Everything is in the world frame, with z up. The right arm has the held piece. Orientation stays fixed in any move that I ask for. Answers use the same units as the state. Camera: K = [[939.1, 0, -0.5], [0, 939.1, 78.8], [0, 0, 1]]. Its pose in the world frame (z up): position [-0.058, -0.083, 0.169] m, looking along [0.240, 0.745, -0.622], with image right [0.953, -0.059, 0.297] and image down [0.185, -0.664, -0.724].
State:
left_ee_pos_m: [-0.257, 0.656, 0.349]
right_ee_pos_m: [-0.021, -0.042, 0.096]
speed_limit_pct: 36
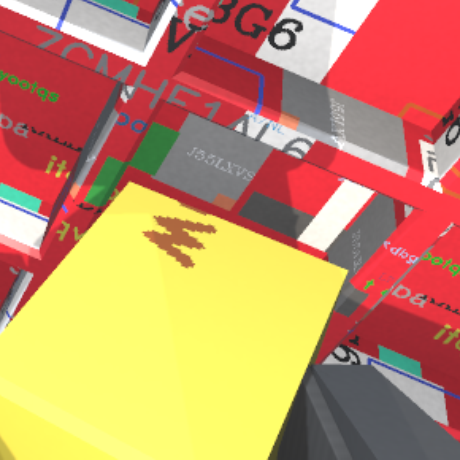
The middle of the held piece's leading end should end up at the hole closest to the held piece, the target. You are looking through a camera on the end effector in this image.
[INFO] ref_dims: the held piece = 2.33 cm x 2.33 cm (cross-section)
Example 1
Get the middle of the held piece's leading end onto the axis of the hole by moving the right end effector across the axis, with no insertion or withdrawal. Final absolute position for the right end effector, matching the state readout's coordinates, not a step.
[-0.019, -0.043, 0.092]
